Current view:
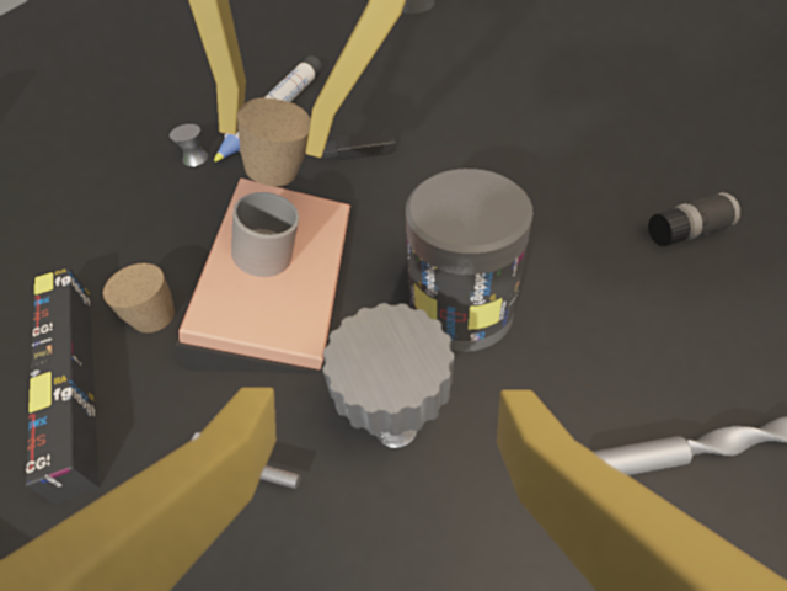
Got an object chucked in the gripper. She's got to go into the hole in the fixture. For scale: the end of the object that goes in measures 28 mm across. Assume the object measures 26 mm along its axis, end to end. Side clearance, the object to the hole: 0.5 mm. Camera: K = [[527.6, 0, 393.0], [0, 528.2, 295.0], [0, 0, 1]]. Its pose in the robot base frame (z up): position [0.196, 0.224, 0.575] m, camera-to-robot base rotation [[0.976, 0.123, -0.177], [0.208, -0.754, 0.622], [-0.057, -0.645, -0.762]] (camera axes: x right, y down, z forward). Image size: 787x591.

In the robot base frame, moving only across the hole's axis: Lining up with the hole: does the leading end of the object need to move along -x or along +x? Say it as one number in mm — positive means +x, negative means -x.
0
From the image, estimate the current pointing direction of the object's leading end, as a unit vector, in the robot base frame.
[-0.29, -0.04, -0.96]
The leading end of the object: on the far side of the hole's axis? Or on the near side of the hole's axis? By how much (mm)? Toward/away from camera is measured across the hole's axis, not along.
2 mm to the near side
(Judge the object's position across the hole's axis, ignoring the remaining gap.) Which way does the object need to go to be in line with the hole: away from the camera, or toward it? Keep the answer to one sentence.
It needs to go away from the camera.
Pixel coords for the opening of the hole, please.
(266, 213)
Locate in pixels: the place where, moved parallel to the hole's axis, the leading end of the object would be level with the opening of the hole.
(265, 216)
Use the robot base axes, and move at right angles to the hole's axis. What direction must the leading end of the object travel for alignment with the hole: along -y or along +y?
+y
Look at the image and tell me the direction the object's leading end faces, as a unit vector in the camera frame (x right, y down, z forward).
[-0.24, 0.61, 0.76]
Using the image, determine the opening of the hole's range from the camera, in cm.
26.9 cm
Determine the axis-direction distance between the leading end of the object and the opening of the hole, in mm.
29
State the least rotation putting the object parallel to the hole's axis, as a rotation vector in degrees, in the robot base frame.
[0, 1, 0]
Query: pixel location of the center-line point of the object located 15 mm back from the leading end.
(273, 141)
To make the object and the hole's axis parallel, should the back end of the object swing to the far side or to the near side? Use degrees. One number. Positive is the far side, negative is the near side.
0.0
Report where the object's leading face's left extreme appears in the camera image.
(245, 165)
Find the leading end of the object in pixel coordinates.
(271, 169)
